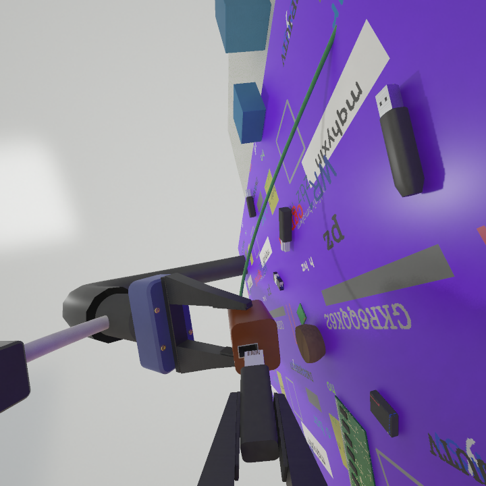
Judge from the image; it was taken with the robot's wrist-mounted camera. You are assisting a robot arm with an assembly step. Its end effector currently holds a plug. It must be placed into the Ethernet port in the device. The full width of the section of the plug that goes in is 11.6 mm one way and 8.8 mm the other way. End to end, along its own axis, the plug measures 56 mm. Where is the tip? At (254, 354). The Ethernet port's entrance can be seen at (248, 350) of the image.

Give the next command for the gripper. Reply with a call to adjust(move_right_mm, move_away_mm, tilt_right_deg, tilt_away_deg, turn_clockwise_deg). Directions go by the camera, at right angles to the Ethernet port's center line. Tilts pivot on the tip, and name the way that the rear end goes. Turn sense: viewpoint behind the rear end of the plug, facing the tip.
adjust(-2.9, -2.6, 10, -11, 3)

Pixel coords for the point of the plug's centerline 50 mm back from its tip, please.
(259, 437)

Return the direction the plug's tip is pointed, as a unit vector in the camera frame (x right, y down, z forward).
[0.00, -0.28, 0.96]

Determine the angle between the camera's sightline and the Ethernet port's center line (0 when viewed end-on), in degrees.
28°

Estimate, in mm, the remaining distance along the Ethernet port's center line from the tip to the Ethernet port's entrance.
2.3 mm

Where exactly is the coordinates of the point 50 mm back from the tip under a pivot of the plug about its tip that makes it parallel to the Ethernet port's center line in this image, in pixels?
(272, 413)

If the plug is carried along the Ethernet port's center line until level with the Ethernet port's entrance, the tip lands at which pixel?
(253, 352)

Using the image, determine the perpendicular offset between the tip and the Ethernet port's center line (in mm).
3.9 mm
